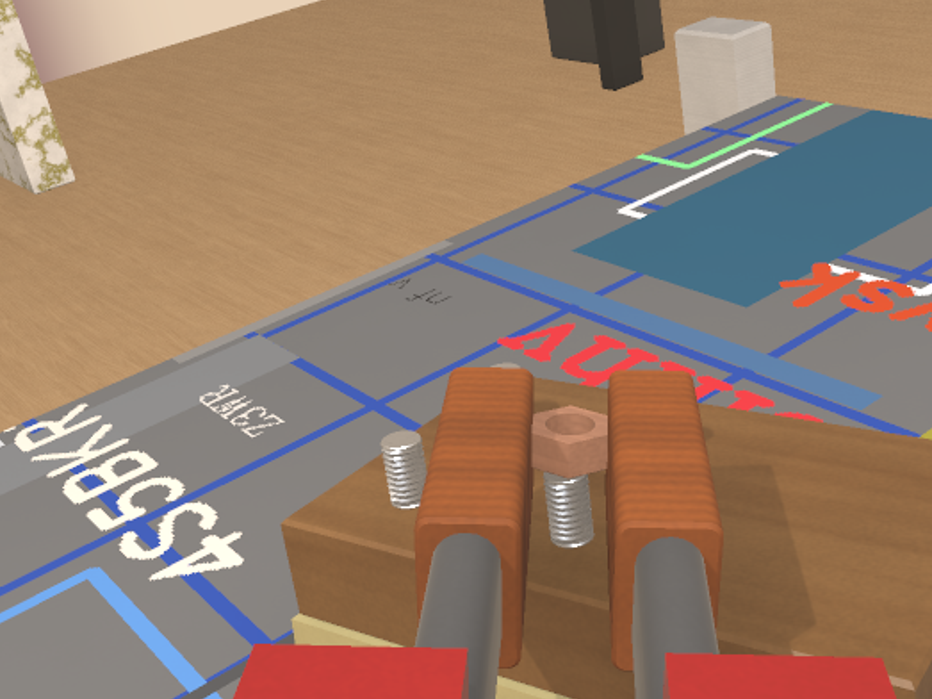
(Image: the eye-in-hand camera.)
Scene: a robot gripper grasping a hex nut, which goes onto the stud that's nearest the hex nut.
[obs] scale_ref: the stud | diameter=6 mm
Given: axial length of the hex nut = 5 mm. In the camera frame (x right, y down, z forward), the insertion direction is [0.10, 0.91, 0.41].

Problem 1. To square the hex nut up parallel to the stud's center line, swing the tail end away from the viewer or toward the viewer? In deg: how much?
Away, 1 deg

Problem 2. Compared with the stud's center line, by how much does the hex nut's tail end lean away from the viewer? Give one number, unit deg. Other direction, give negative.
-1

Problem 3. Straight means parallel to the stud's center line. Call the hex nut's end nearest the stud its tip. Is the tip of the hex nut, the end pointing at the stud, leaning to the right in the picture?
No

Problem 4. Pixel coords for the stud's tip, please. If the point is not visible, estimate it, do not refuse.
[565, 472]

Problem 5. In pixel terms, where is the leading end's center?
[569, 459]

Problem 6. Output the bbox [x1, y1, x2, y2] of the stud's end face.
[543, 461, 587, 482]

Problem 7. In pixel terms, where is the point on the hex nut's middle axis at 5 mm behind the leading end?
[570, 424]

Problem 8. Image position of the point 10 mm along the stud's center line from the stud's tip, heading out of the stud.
[557, 402]

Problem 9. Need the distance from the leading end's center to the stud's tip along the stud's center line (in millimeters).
2 mm

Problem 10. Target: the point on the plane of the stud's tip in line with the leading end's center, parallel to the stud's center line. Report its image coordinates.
[571, 474]

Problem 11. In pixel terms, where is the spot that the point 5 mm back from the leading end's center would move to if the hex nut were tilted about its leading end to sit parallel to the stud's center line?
[565, 424]

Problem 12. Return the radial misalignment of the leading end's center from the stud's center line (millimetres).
1 mm
